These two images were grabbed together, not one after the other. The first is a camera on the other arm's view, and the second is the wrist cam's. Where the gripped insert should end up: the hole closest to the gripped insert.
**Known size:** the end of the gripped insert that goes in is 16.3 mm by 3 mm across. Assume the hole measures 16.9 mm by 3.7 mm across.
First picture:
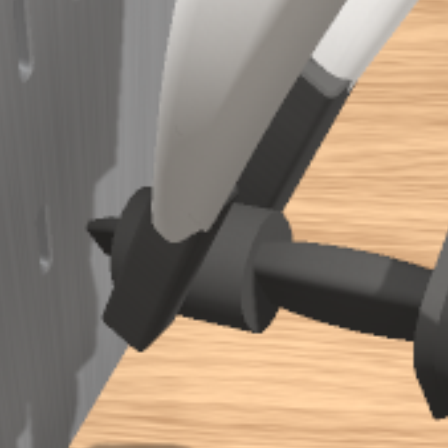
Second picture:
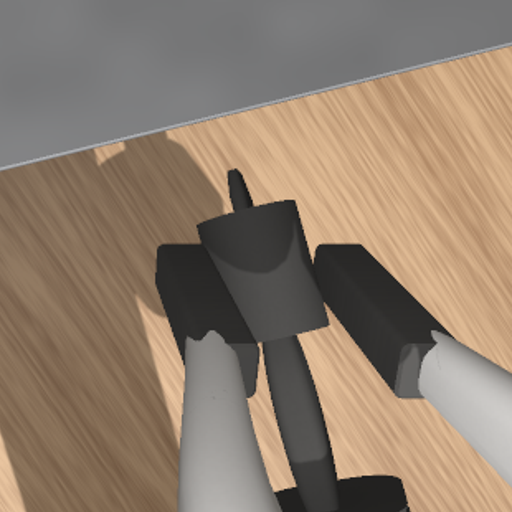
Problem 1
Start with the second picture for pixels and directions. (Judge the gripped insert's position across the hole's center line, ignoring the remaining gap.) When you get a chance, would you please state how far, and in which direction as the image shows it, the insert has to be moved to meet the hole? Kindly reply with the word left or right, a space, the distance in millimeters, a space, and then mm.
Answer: left 1.3 mm

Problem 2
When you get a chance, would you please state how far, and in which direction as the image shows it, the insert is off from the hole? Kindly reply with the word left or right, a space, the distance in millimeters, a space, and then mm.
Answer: right 1.3 mm

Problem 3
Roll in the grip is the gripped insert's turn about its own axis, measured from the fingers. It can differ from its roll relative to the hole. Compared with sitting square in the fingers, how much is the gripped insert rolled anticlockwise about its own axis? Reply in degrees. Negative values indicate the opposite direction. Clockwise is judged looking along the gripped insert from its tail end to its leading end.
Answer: 21

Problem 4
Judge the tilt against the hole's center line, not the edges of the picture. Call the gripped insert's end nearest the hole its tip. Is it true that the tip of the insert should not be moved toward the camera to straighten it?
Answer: No

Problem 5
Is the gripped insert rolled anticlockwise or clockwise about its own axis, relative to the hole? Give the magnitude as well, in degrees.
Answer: 18° anticlockwise

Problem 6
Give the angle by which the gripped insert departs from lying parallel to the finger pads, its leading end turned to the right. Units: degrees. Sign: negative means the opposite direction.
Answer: -13

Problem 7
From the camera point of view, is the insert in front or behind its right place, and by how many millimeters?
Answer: In front, 6.3 mm

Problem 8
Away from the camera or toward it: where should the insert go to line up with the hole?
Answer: Away from it
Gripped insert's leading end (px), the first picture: (98, 237)
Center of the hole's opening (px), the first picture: (44, 239)
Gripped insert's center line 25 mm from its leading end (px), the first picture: (221, 263)
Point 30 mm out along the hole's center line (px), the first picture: (189, 292)
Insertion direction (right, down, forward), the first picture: [-0.88, -0.38, 0.28]
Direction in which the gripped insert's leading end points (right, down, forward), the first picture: [-0.85, -0.28, 0.45]
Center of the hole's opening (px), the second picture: (215, 118)
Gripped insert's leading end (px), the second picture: (234, 172)
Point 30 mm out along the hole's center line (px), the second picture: (246, 257)
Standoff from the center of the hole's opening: 11.6 mm
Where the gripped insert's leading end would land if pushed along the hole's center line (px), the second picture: (221, 117)
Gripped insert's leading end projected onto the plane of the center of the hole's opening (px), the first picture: (42, 217)

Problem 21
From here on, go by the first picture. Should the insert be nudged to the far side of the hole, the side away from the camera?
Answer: Yes

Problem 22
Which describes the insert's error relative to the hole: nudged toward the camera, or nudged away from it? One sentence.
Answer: It's nudged toward the camera.

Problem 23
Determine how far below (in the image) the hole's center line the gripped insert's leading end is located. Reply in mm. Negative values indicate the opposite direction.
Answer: -3.7
